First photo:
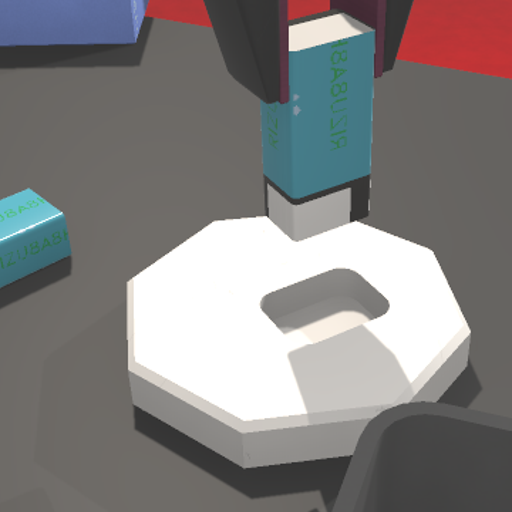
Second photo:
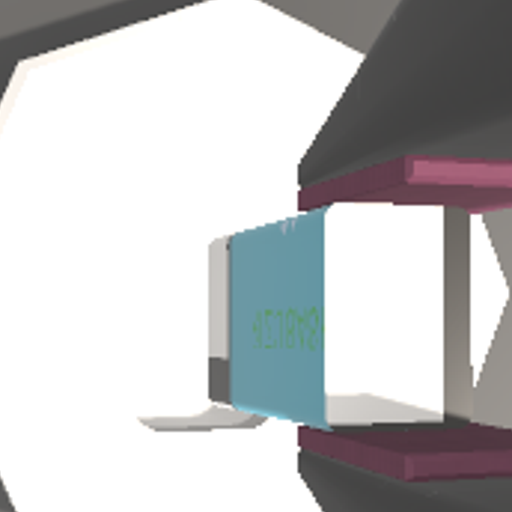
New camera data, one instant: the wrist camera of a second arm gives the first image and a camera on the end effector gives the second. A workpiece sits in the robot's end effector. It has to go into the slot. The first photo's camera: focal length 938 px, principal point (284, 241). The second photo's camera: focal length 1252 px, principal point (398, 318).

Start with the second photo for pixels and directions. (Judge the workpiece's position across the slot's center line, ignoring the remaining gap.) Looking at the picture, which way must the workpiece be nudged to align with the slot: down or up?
Down
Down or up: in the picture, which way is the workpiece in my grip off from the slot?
up
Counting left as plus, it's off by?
-1.3 mm
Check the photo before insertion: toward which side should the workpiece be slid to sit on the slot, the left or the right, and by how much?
The left, 1.3 mm
